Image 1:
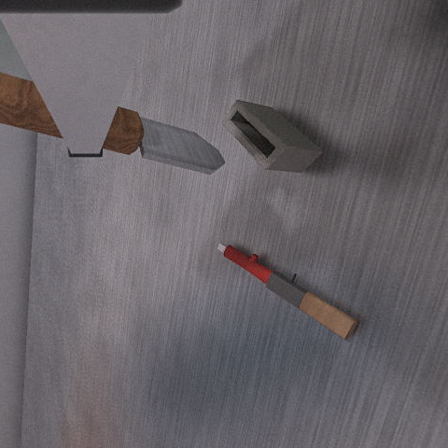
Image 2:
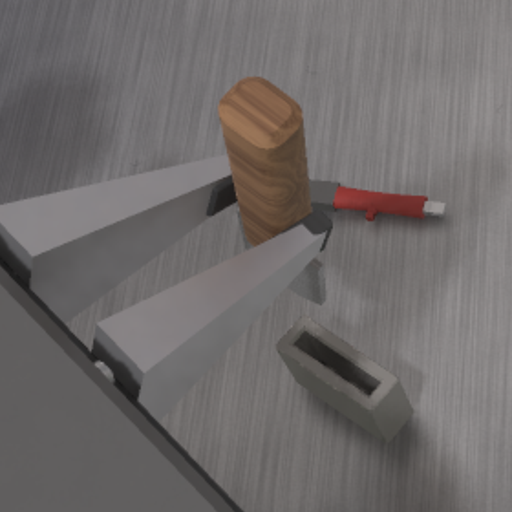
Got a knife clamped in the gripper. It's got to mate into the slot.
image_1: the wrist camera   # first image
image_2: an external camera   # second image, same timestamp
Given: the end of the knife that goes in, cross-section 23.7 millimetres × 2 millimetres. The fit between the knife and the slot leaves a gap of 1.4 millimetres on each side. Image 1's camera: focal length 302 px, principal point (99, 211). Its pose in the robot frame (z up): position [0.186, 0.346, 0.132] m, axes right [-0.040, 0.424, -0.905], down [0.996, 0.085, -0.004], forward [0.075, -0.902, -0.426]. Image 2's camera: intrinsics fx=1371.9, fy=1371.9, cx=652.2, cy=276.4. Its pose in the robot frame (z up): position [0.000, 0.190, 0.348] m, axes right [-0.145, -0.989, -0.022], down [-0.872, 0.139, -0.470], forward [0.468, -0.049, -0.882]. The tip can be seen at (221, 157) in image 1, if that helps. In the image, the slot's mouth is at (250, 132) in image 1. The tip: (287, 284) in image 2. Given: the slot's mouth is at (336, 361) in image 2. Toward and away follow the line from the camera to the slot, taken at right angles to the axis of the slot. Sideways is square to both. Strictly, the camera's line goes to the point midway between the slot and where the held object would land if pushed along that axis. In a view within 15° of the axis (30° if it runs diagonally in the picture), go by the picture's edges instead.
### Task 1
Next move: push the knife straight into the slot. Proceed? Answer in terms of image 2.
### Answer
Not yet. Swing the knife's back end 7° left and 13° away from the camera, pivoting on its tip. Move the knife 1.4 mm right and 14.0 mm toward the camera. Then guide it straight in.
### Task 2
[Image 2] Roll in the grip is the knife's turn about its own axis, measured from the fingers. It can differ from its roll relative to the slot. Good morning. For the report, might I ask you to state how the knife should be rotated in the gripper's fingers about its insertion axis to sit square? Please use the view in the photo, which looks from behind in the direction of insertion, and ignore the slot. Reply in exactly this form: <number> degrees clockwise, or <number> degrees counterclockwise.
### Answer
9 degrees clockwise
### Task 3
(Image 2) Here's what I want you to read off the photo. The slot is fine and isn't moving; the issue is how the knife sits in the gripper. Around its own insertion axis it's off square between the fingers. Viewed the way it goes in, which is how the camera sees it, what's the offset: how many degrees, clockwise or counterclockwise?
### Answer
9 degrees counterclockwise
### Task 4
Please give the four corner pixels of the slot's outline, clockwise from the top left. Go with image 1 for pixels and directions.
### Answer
(235, 110), (274, 147), (265, 157), (229, 119)
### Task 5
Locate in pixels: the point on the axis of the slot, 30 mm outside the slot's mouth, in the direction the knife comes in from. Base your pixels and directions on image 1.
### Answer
(193, 123)
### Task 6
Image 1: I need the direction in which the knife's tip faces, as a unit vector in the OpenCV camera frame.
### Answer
[0.95, 0.18, 0.25]
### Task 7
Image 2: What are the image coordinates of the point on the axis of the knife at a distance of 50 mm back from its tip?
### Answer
(275, 208)
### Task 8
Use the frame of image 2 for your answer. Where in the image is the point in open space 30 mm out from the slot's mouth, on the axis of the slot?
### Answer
(308, 310)
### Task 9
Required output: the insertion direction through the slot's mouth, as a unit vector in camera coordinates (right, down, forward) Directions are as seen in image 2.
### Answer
[0.02, 0.47, 0.88]
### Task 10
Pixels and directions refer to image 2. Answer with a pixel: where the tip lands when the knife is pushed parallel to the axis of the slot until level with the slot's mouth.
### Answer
(309, 323)
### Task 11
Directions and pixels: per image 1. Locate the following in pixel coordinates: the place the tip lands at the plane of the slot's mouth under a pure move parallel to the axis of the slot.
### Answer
(262, 161)
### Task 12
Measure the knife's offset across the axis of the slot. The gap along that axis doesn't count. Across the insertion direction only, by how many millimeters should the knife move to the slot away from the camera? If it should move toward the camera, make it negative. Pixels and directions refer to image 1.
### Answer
+9.3 mm
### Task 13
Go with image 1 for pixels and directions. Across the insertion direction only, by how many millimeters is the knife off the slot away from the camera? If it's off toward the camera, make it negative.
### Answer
-9.3 mm
